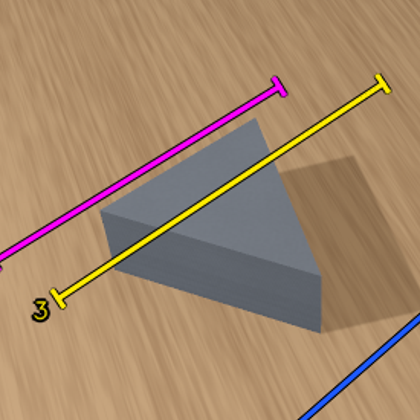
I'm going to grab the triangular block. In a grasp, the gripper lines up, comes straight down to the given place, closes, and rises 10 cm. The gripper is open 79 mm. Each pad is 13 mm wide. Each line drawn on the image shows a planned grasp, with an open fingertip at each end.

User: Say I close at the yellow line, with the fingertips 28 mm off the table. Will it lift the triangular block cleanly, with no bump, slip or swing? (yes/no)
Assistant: no
